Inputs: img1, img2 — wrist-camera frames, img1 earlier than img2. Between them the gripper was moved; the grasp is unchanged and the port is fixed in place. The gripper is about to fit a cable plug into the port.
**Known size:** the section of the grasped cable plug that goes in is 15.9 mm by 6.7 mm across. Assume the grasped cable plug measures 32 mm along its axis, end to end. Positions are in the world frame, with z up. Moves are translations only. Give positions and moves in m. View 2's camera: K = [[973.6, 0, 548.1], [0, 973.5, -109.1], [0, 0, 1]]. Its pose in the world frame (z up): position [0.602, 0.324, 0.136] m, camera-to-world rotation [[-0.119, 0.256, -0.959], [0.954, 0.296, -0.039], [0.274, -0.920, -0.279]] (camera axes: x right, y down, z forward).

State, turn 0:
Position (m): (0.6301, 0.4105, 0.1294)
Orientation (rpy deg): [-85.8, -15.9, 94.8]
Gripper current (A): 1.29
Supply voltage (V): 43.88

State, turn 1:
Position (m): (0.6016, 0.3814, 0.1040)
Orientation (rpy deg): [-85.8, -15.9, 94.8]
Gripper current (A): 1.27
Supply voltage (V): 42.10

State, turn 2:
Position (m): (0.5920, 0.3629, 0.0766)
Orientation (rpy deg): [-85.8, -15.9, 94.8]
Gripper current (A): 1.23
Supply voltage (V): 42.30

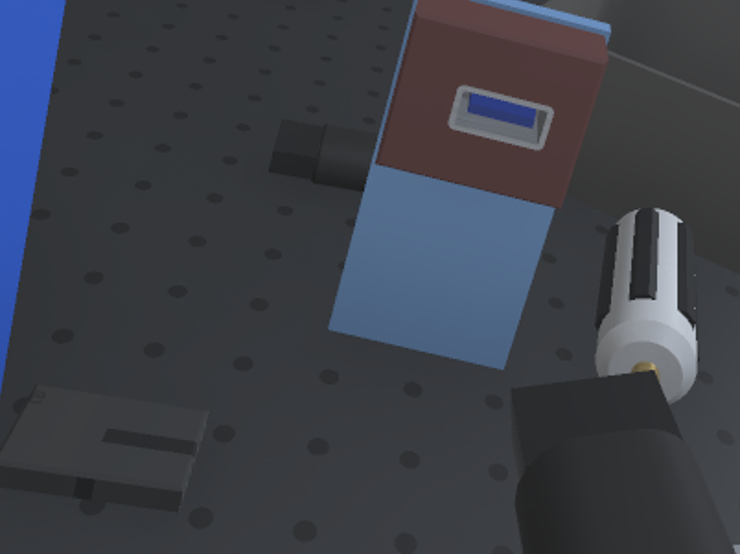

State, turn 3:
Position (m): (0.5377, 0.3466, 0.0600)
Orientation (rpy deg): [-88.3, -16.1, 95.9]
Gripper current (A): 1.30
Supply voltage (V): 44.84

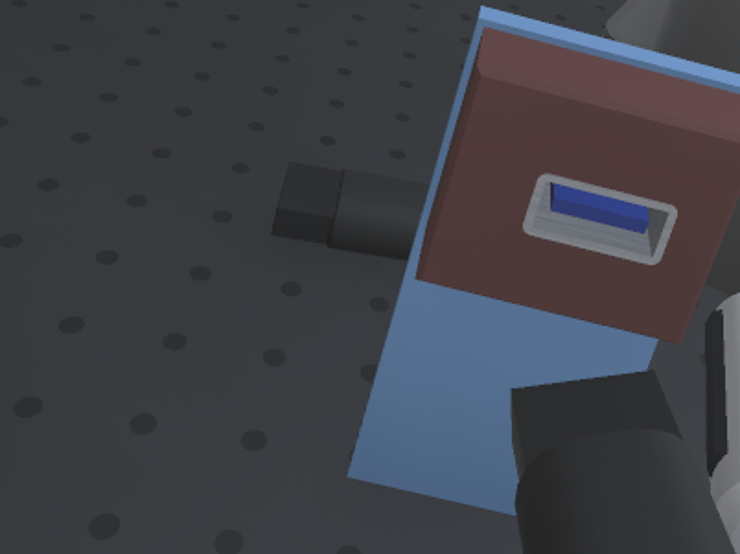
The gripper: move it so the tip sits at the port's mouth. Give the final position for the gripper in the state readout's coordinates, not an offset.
(0.5161, 0.3444, 0.0685)
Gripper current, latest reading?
1.30 A
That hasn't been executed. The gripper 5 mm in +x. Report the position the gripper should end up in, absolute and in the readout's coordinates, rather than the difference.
(0.5427, 0.3466, 0.0600)
